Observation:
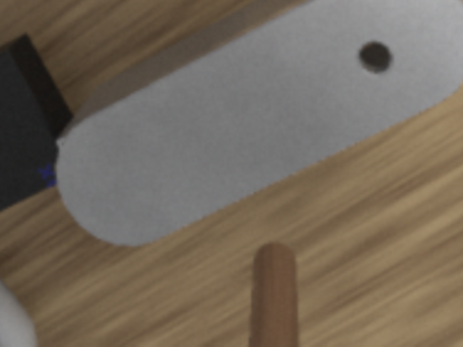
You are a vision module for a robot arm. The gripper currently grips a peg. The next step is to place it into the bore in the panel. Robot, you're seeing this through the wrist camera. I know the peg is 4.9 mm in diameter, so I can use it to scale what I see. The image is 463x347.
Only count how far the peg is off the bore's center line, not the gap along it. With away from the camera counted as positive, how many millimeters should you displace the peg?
-1.0 mm
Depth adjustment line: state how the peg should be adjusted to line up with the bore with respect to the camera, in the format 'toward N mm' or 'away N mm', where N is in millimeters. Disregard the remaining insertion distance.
toward 1.0 mm
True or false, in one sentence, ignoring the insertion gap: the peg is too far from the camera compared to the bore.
True, it is too far from the camera.
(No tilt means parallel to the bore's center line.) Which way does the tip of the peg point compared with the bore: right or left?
Left
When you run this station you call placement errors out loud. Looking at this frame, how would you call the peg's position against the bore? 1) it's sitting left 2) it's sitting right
1
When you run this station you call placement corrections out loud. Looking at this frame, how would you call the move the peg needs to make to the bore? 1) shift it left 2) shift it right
2
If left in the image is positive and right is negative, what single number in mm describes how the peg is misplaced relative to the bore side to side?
+11.3 mm
